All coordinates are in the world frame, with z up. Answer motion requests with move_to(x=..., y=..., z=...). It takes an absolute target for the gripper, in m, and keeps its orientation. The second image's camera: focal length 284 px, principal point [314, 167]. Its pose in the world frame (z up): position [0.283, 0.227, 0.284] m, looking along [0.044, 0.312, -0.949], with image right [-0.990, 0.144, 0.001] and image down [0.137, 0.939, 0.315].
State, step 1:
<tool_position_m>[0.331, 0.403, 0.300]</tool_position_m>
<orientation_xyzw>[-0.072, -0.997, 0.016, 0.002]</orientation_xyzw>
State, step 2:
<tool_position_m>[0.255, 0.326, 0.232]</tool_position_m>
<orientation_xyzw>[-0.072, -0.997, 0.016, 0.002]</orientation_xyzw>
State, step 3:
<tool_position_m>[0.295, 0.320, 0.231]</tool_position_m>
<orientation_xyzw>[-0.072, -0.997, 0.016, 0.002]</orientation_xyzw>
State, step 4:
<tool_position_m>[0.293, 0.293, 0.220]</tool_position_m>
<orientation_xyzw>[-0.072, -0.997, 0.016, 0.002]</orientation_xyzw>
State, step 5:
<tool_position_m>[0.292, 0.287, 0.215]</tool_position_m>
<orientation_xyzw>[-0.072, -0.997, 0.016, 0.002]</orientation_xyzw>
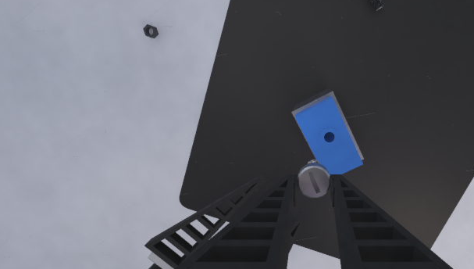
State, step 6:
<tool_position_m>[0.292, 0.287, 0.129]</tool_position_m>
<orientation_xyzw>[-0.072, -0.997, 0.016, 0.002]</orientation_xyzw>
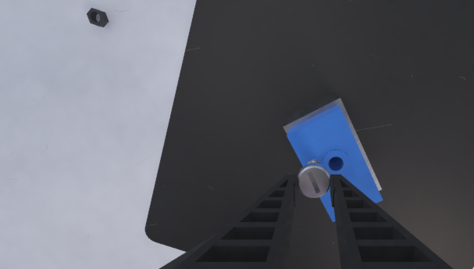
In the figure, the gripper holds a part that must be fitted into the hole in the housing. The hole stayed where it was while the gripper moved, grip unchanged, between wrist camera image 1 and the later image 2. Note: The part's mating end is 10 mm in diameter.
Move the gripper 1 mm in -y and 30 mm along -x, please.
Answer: move_to(x=0.262, y=0.286, z=0.129)

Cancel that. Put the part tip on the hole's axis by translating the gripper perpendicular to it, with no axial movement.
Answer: move_to(x=0.277, y=0.288, z=0.129)
